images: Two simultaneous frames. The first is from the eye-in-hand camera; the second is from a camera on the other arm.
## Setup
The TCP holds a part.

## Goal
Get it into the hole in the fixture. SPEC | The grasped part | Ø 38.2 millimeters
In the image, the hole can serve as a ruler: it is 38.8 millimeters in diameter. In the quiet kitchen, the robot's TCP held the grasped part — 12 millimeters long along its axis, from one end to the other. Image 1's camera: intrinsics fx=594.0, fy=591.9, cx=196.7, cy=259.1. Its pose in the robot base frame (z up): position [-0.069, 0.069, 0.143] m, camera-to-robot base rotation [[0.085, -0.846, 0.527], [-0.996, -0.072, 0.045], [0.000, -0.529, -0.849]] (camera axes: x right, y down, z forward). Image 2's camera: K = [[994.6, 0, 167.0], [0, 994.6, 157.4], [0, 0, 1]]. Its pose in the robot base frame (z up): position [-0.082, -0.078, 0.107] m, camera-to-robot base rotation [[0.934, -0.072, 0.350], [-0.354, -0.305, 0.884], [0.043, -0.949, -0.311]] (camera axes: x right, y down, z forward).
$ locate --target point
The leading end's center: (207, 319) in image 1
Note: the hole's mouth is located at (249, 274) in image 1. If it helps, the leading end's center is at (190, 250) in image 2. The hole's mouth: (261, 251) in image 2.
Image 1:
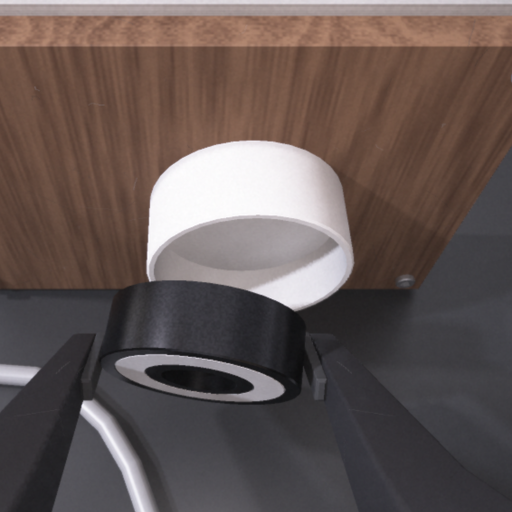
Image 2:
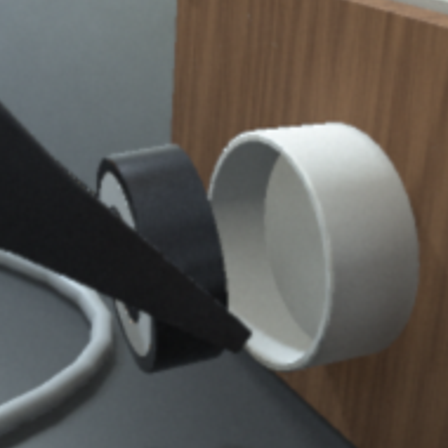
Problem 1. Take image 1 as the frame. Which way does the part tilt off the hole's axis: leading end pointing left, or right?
Right
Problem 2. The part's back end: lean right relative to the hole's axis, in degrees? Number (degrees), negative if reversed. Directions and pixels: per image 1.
-8.8
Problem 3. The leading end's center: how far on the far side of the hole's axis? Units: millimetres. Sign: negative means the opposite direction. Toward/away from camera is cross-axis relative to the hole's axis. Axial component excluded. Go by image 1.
1.4
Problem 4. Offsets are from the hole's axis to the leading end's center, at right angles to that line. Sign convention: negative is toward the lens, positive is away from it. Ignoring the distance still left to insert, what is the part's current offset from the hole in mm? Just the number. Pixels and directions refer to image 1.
1.4
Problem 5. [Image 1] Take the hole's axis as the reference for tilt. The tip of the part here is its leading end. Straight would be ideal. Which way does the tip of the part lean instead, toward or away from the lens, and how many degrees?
Toward the lens, 6.8°
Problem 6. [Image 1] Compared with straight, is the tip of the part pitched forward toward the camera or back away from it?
The tip is pitched forward toward the camera.
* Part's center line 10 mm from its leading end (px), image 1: (200, 368)
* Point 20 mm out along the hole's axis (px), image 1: (254, 366)
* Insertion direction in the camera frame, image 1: [0.00, -0.85, 0.53]
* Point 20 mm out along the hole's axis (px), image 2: (156, 268)
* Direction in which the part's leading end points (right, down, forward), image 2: [0.95, -0.17, 0.25]
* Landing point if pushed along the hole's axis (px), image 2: (236, 243)
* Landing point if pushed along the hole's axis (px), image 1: (207, 278)
